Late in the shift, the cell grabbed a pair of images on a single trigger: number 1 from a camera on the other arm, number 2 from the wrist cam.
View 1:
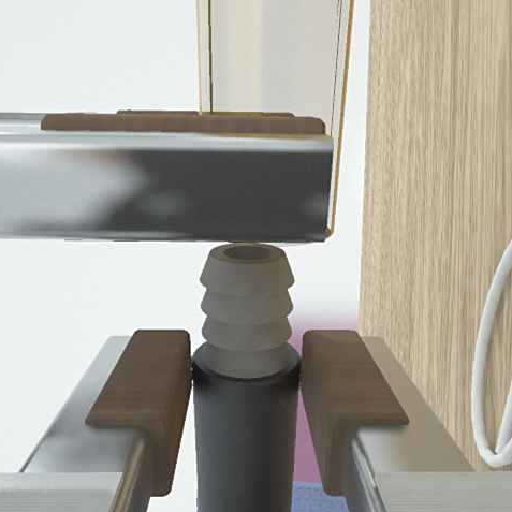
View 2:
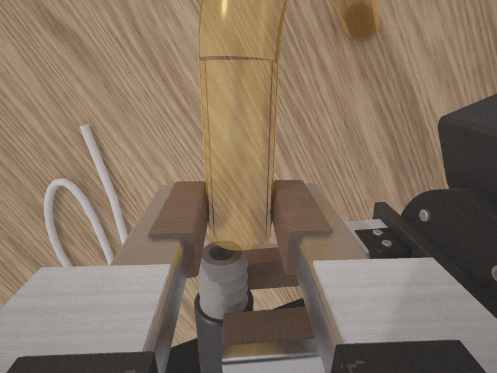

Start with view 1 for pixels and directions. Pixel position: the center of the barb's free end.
[247, 252]
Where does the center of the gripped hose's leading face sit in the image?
[268, 229]
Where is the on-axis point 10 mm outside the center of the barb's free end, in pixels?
[248, 194]
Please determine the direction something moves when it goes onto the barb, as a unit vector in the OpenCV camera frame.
[-0.02, 0.91, 0.42]
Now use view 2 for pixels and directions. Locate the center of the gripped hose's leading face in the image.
[240, 232]
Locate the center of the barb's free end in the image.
[222, 252]
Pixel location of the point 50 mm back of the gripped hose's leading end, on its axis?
[238, 70]
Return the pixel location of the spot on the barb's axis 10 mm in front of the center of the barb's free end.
[221, 226]
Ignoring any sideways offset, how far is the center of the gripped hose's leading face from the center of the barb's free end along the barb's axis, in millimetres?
5.6 mm
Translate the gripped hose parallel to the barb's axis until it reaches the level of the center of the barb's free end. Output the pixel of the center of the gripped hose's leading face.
[240, 246]
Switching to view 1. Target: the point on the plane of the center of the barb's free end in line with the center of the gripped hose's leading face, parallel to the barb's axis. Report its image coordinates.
[267, 263]
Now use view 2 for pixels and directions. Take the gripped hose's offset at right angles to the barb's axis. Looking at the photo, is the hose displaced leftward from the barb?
No
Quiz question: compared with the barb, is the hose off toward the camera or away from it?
Away from it
